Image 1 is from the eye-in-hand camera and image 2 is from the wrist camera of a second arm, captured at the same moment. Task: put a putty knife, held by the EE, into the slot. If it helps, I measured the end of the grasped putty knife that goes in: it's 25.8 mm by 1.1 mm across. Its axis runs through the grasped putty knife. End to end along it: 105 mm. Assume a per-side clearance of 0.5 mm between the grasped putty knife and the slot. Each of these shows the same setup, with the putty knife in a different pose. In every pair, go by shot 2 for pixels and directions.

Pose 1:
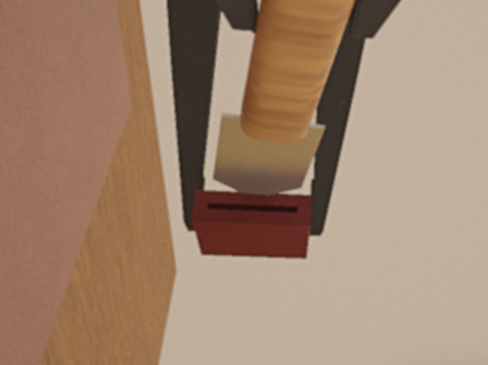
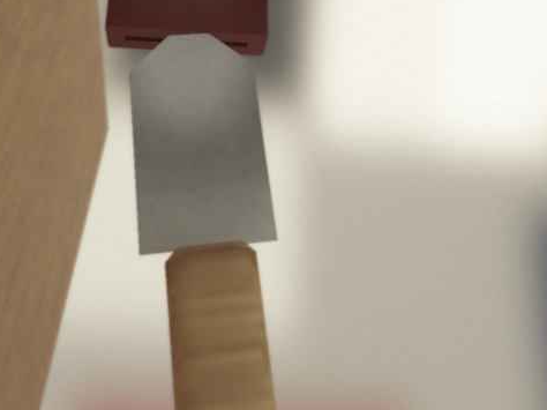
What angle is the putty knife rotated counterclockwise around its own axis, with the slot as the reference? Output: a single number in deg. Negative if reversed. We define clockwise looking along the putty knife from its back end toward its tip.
0
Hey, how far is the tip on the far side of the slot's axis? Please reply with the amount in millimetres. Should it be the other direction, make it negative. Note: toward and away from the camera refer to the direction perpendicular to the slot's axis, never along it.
-4.5
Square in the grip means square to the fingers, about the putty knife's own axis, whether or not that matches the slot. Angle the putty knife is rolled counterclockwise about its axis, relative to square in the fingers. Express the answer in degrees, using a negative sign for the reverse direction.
0
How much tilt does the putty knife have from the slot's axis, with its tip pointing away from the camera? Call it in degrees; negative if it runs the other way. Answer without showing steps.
0
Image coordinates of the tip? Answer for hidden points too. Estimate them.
[188, 35]
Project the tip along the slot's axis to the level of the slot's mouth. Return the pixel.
[188, 32]

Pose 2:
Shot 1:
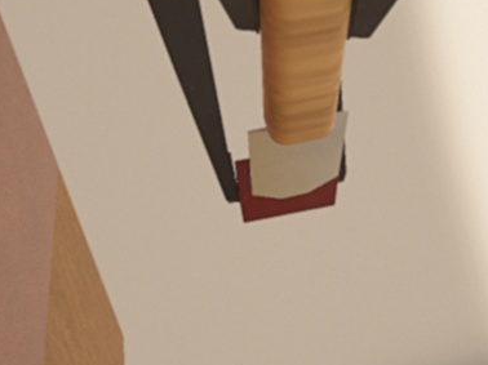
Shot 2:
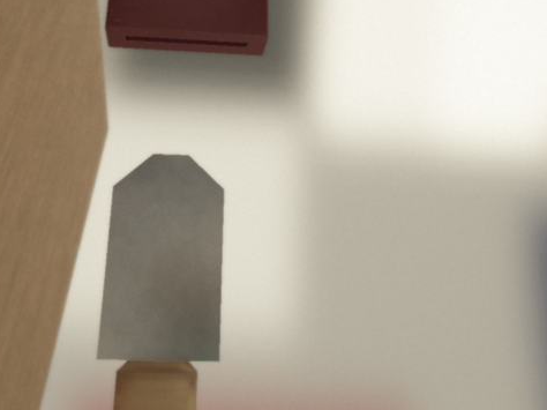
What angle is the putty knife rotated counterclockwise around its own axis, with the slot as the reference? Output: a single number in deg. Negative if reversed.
2
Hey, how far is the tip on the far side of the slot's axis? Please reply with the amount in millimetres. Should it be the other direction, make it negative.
21.5
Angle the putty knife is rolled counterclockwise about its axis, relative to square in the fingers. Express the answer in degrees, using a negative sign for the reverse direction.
17
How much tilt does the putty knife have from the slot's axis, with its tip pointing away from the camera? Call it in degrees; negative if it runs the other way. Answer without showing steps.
-3
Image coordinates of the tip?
[171, 154]
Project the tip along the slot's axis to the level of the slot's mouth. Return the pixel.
[175, 79]

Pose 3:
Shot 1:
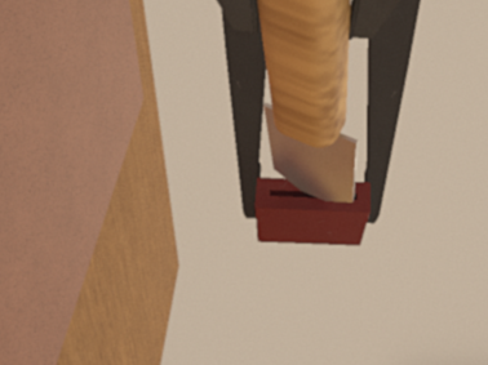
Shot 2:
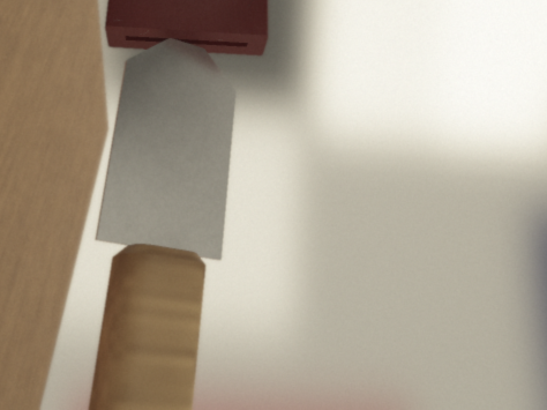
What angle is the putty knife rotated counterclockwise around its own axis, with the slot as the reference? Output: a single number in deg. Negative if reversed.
-24
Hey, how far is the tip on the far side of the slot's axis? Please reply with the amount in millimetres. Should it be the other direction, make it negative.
0.3
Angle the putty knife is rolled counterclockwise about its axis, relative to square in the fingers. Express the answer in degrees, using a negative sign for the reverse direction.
-24
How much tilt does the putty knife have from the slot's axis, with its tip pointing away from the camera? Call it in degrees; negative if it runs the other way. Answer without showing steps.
0
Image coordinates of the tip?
[186, 43]
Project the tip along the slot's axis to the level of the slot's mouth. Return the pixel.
[187, 42]

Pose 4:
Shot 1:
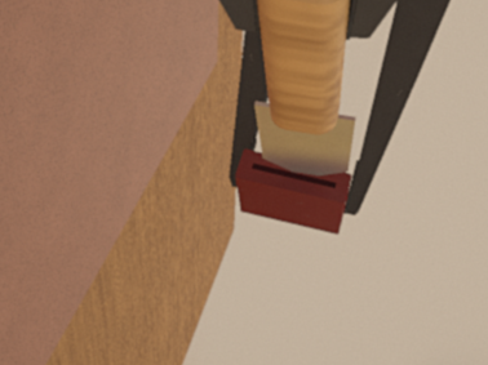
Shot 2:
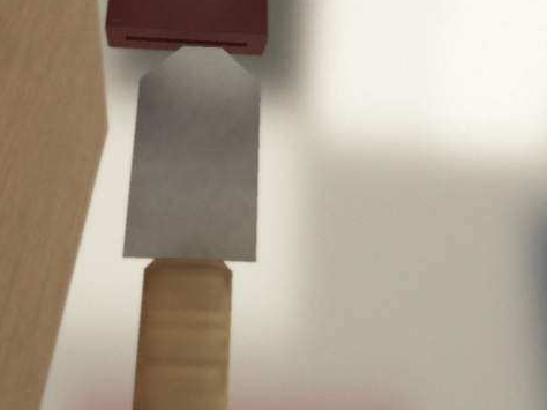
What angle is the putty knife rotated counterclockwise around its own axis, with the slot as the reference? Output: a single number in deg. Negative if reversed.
4
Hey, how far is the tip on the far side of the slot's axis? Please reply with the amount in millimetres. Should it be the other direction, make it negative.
-1.1
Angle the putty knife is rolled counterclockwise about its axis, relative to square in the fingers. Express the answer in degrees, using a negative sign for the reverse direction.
-7
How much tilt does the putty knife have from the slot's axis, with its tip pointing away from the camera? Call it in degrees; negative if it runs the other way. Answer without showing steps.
-4
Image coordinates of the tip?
[202, 47]
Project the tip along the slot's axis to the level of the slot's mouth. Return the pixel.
[202, 40]

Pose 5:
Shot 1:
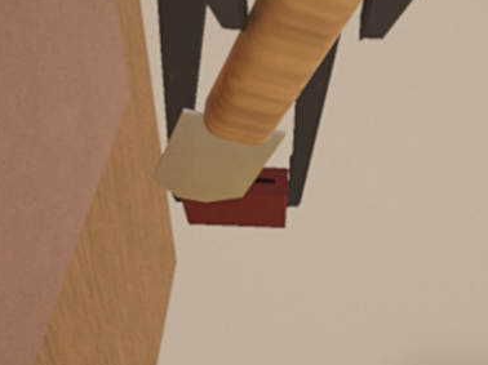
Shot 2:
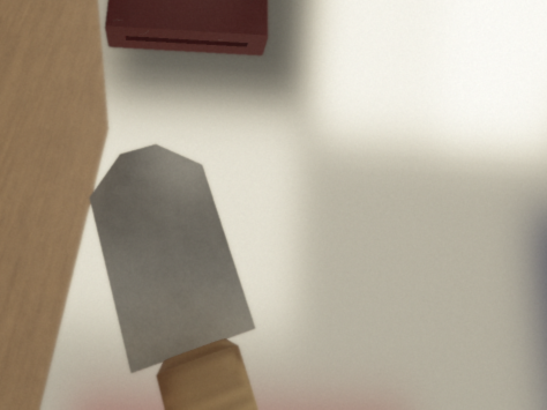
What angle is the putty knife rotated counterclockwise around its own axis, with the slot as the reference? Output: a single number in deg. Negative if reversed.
0
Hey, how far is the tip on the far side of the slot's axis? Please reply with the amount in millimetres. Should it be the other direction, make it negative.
16.5
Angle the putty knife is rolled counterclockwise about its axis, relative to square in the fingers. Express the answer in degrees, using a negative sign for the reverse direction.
1
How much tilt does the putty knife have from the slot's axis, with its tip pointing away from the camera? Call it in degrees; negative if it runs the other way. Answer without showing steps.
5
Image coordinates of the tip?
[137, 149]
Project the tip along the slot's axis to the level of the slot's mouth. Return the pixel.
[144, 69]

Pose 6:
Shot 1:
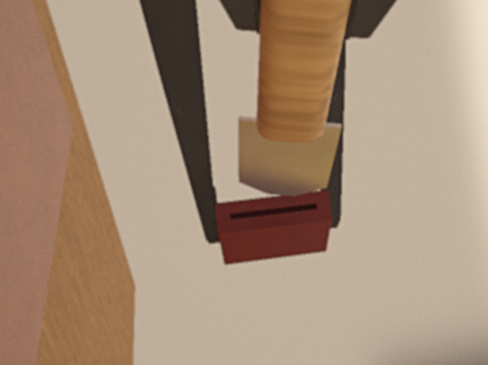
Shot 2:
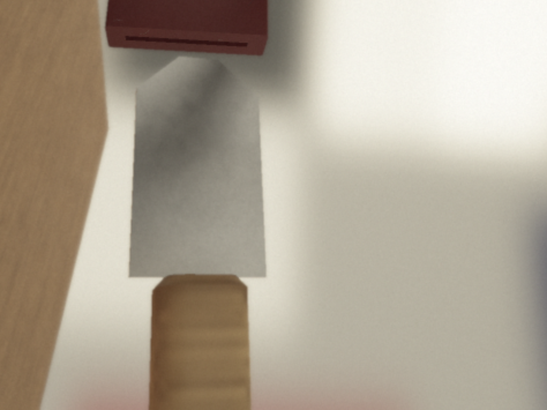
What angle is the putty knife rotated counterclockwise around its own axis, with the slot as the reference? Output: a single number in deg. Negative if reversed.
-10
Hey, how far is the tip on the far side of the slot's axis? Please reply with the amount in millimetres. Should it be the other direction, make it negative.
-3.0
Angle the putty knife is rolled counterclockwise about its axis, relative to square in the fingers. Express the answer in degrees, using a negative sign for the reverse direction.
0
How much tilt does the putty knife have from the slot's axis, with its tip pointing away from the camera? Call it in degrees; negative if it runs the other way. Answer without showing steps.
0
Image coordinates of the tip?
[198, 58]
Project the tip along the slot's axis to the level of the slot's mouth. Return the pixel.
[199, 35]
